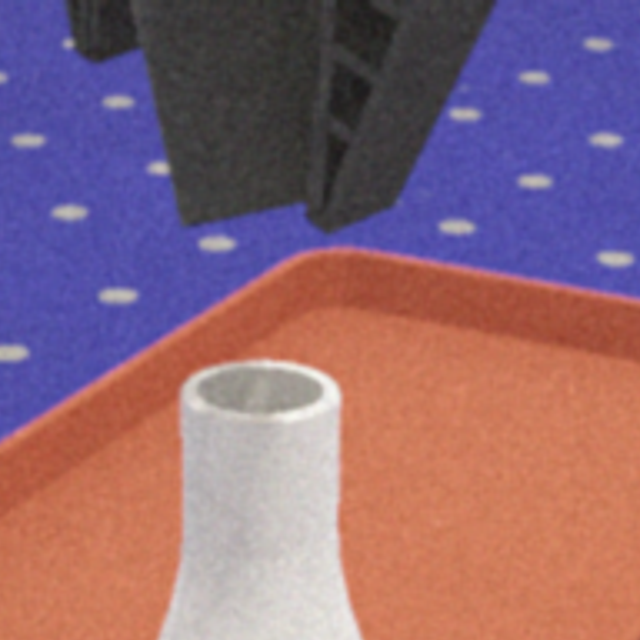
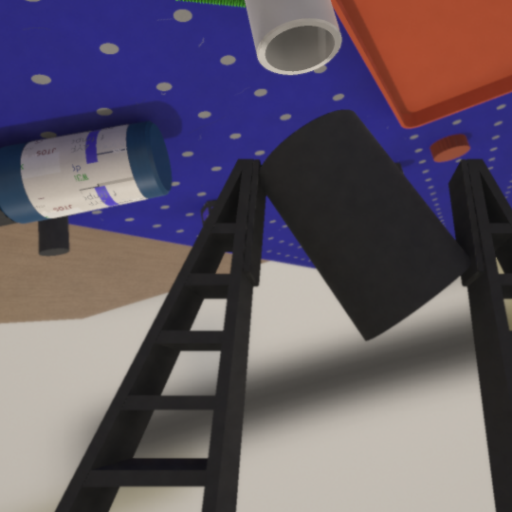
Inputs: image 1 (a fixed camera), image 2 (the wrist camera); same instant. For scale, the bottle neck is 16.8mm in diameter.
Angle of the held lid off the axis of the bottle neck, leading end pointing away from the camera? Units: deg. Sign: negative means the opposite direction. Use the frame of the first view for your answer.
-17
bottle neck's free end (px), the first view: (260, 389)
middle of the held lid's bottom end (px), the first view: (282, 206)
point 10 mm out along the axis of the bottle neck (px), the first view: (260, 299)
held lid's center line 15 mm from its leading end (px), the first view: (250, 55)
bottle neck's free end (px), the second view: (300, 50)
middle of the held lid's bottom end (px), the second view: (307, 148)
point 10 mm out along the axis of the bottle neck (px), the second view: (311, 94)
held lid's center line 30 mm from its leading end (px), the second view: (412, 292)
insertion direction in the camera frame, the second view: [-0.24, -0.91, 0.33]
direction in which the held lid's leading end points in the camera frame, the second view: [-0.57, -0.78, 0.25]
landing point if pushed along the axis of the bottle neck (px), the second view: (284, 53)
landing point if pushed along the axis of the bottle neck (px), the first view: (281, 398)
